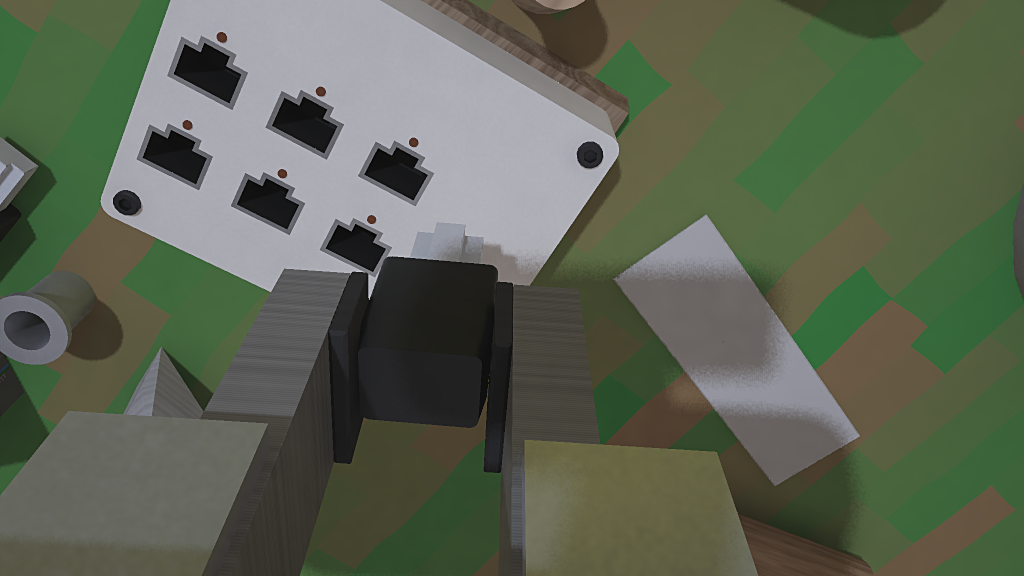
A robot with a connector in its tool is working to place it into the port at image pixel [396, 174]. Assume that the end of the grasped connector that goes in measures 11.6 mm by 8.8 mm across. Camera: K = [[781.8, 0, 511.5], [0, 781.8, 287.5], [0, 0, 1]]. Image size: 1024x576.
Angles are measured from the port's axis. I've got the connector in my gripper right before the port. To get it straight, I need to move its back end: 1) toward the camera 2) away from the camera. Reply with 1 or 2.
1

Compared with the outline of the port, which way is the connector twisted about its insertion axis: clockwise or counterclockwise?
It's twisted counterclockwise.

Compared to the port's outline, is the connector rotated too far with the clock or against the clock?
against

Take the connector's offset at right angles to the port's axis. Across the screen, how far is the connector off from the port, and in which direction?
14.0 mm to the right
